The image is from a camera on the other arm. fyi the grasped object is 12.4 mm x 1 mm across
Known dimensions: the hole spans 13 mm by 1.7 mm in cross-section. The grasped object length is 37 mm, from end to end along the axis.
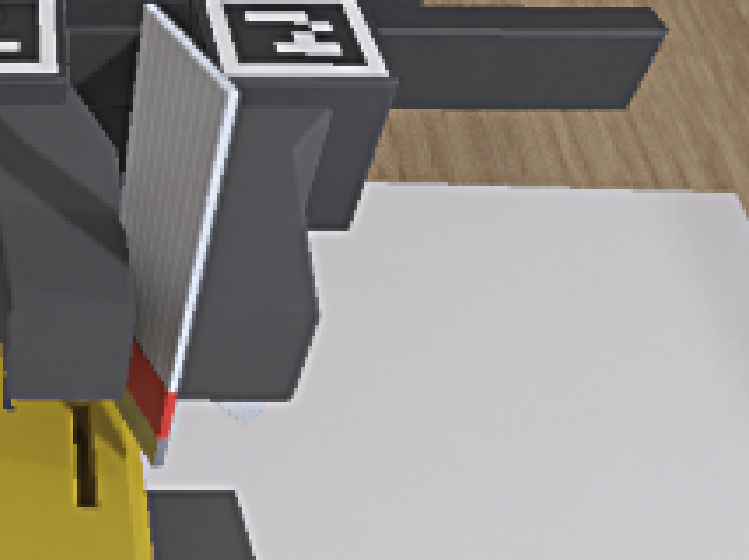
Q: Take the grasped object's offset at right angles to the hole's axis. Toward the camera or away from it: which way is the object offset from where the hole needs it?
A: Away
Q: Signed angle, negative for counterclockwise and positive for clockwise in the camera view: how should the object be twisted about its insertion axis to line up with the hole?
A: 20.5°
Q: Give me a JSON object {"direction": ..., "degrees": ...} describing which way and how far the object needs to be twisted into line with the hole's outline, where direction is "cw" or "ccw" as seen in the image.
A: {"direction": "cw", "degrees": 20.5}
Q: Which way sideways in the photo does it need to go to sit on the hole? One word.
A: left
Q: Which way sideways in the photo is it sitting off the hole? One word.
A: right
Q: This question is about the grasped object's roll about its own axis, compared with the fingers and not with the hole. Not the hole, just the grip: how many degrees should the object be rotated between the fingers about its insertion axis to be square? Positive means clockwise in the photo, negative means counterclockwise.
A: 20.5°
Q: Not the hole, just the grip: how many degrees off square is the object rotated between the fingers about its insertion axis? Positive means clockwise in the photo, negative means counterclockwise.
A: -20.5°
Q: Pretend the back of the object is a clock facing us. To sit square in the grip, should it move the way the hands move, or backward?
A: It should move the way the hands move, 20.5°.
